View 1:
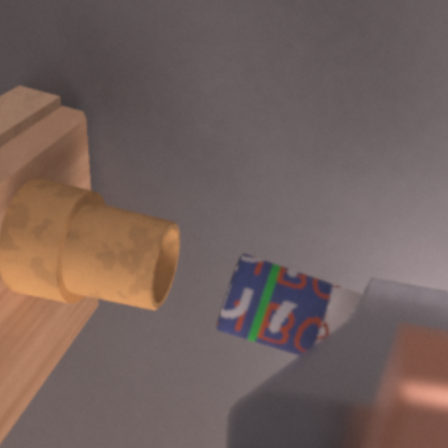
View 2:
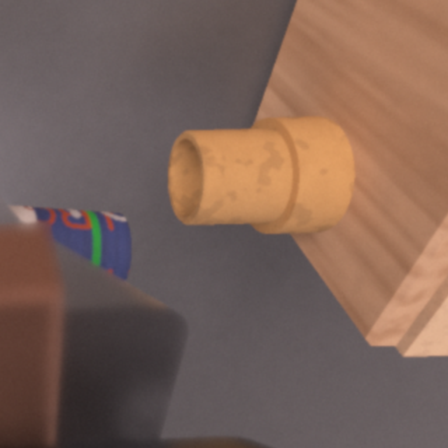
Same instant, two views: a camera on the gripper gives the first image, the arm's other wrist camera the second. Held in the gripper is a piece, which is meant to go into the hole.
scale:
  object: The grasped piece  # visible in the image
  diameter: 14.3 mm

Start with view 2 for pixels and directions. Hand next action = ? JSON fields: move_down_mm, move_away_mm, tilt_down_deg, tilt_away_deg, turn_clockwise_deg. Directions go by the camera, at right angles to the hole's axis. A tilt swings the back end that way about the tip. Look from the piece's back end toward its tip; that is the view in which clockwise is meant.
{"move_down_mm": -13.4, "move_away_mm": 4.8, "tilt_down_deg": 5, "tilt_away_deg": 5, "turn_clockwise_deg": 0}
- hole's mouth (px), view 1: (166, 266)
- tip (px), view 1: (228, 290)
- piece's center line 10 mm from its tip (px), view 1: (284, 309)
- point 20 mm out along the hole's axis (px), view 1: (268, 289)
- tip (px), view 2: (117, 252)
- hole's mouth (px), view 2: (184, 178)
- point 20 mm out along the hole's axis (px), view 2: (78, 180)
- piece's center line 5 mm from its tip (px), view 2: (90, 250)
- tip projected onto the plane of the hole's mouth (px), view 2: (197, 250)
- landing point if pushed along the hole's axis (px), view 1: (143, 271)

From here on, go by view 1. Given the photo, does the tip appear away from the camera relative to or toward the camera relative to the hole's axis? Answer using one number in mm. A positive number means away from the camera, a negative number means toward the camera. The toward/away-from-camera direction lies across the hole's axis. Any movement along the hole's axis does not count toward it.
-14.1

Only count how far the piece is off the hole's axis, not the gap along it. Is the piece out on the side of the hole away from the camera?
No

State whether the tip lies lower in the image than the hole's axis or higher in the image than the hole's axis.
lower

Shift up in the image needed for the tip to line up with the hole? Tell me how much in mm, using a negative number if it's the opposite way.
+1.9
